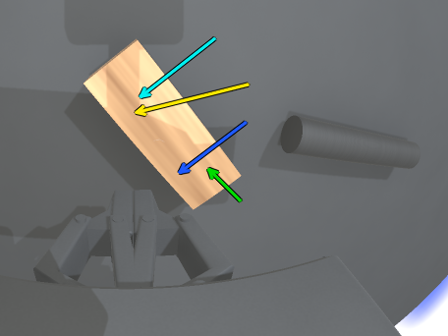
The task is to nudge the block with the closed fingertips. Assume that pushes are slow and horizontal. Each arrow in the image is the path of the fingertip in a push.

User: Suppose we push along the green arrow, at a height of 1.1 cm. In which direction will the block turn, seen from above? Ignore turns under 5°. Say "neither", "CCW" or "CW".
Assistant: neither
